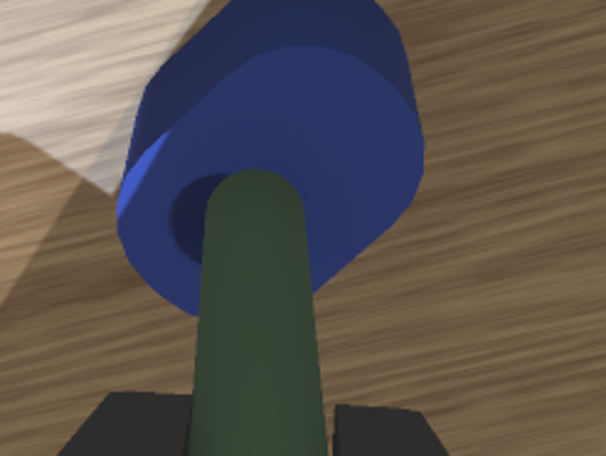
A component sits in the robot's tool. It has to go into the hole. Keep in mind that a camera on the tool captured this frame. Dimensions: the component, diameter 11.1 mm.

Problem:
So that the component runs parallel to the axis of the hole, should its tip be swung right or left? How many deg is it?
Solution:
right, 1°

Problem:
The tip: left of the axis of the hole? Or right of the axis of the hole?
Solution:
right

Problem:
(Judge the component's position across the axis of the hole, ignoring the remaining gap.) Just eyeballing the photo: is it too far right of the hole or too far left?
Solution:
It's too far right.

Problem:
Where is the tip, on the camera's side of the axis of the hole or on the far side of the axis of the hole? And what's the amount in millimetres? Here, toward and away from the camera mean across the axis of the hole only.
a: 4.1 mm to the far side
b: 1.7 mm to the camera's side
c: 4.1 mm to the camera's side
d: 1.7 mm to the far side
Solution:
b

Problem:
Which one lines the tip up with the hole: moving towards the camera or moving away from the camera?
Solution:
away

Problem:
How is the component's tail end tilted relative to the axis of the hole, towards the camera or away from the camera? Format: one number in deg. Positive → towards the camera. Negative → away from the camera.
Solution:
8

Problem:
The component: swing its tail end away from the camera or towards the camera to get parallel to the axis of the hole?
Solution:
away
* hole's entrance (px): (223, 223)
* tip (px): (255, 216)
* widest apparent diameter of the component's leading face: 99 px
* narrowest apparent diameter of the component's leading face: 94 px
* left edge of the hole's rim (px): (170, 220)
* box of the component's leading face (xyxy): [206, 169, 304, 263]
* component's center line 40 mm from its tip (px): (257, 394)
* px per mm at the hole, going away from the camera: 7.9
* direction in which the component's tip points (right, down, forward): [0.01, -0.13, 0.99]

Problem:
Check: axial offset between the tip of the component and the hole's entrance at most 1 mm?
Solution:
yes
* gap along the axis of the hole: 0.9 mm
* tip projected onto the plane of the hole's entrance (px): (255, 212)
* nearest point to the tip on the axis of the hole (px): (222, 227)
